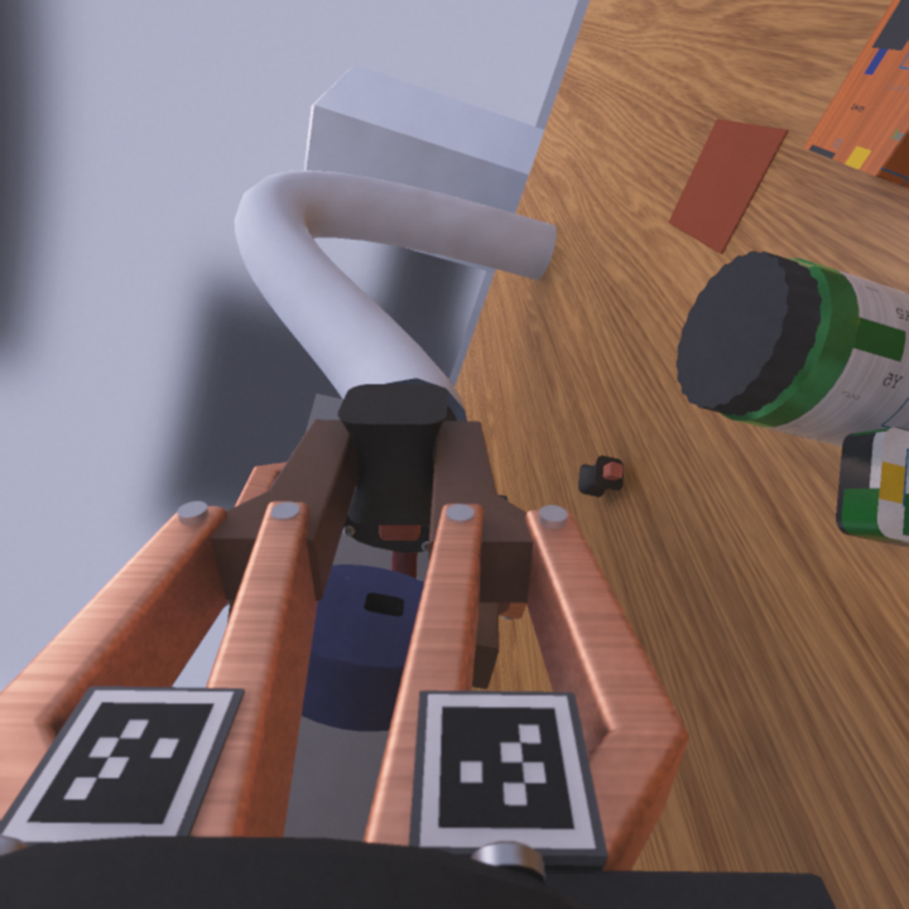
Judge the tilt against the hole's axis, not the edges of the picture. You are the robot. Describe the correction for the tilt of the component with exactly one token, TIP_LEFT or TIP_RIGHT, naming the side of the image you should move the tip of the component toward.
TIP_LEFT

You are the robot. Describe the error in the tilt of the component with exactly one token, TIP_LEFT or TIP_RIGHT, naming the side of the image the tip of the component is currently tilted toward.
TIP_RIGHT

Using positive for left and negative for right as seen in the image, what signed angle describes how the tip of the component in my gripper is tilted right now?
-11.8°

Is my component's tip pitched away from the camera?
Yes.

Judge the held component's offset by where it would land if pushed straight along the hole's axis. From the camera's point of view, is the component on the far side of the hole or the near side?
The near side

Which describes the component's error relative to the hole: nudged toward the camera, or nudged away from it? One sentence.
It's nudged toward the camera.

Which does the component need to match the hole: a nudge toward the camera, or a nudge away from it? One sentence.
It needs a nudge away from the camera.
